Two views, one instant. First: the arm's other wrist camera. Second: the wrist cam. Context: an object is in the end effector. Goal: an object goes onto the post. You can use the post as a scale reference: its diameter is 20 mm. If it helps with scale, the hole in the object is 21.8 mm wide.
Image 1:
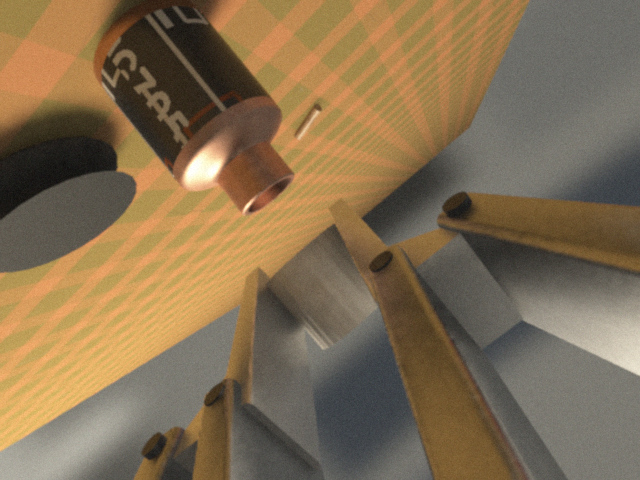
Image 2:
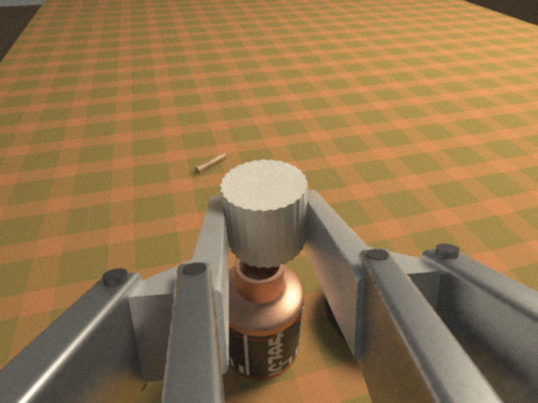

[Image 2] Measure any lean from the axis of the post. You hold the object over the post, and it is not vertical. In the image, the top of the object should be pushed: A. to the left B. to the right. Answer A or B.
B
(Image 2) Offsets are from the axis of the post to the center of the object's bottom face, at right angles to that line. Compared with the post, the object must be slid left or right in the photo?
Left
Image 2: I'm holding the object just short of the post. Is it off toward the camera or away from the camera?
It's off toward the camera.
